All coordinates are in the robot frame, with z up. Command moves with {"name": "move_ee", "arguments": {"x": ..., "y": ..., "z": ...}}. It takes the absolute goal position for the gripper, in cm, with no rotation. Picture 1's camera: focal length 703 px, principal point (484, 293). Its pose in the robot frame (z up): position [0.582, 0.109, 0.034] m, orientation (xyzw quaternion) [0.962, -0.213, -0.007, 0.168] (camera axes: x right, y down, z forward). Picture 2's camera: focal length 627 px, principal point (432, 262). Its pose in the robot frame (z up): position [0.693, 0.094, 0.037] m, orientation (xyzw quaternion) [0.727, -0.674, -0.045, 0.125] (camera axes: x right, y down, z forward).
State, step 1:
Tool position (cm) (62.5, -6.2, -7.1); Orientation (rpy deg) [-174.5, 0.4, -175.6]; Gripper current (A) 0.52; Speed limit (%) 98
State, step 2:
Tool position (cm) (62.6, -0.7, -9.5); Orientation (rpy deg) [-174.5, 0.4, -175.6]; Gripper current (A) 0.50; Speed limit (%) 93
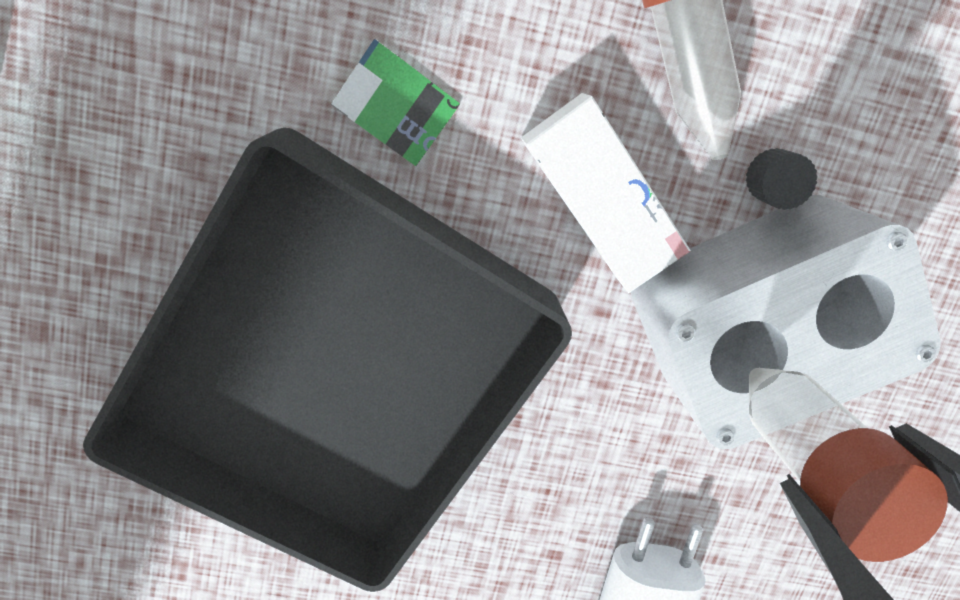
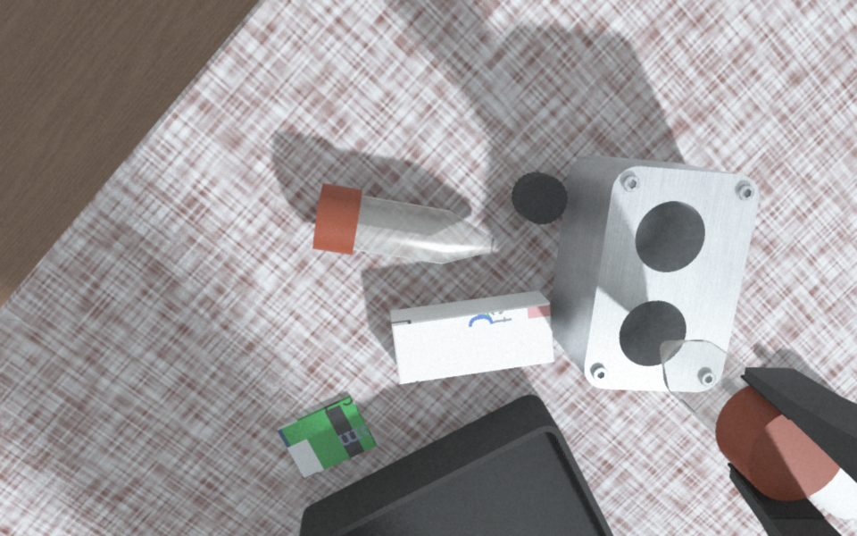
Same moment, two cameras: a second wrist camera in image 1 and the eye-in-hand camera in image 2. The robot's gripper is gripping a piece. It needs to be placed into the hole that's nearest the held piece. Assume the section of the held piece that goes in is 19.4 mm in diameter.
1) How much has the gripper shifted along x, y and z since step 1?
(0.1, 5.5, -2.4)
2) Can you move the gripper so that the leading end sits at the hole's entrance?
{"name": "move_ee", "arguments": {"x": 62.8, "y": -0.6, "z": -10.3}}
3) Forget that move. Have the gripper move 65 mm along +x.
{"name": "move_ee", "arguments": {"x": 69.1, "y": -0.7, "z": -9.5}}
